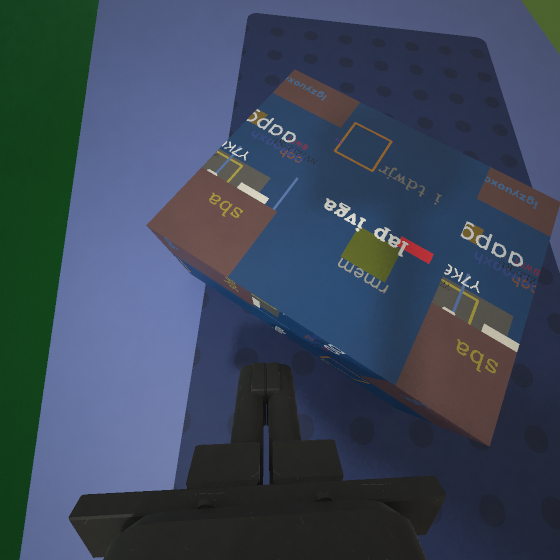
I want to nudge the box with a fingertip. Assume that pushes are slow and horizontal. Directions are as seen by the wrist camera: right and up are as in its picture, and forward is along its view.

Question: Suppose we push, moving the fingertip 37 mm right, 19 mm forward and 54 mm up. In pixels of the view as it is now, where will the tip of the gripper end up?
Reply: (327, 279)

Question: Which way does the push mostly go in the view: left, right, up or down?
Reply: up

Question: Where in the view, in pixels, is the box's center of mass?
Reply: (346, 243)

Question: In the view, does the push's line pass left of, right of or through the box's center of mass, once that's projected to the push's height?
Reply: Through it

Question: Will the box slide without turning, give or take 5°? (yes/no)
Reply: yes
